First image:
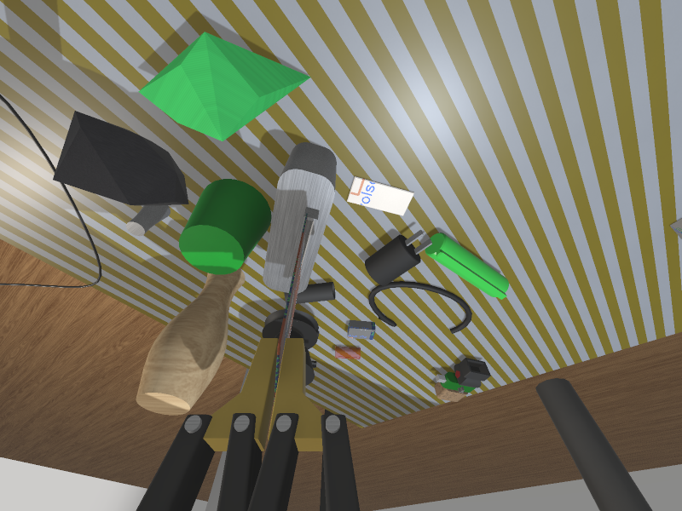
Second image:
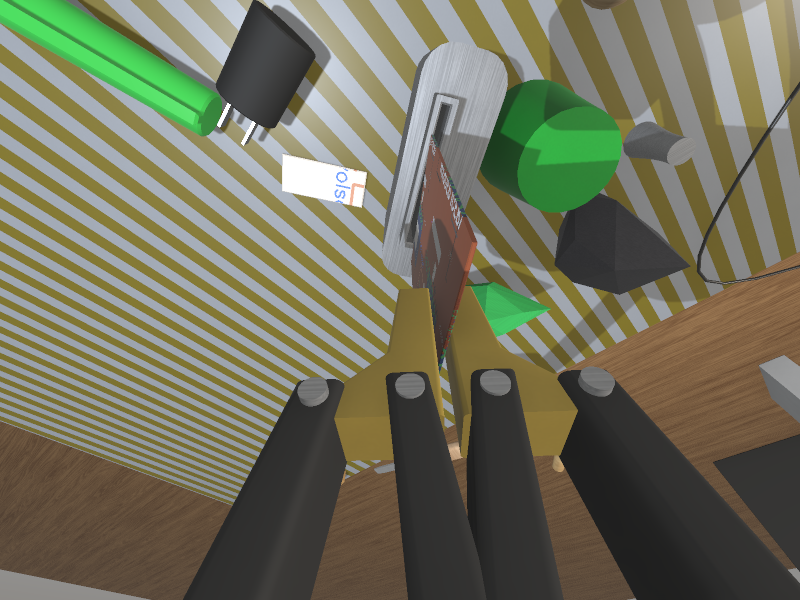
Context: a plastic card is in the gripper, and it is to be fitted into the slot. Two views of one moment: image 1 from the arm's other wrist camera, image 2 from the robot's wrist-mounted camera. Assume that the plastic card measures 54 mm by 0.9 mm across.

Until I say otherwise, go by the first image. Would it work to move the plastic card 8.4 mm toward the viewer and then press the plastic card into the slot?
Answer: No. That move goes the wrong way. Turn the plastic card 6 degrees clockwise, as seen from its back end. Move the plastic card 8.4 mm away from the viewer. Then guide it straight in.

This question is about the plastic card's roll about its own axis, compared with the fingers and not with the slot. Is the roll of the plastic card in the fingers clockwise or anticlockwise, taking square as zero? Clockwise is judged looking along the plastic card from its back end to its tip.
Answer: Clockwise

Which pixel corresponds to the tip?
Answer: (302, 251)

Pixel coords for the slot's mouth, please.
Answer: (300, 257)

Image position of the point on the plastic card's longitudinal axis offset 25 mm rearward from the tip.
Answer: (297, 278)

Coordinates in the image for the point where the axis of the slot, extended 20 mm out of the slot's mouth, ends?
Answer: (296, 278)

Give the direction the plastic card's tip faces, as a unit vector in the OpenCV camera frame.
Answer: [0.00, -0.60, 0.80]

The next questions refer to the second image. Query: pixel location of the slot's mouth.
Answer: (425, 182)

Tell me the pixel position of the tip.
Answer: (420, 205)

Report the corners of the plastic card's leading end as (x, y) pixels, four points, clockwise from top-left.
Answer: (430, 138), (432, 138), (413, 258), (411, 258)

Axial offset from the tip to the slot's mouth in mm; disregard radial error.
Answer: 4.4 mm

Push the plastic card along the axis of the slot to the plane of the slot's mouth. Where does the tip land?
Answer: (420, 201)

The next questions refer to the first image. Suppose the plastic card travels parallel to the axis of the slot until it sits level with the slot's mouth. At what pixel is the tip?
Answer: (303, 247)
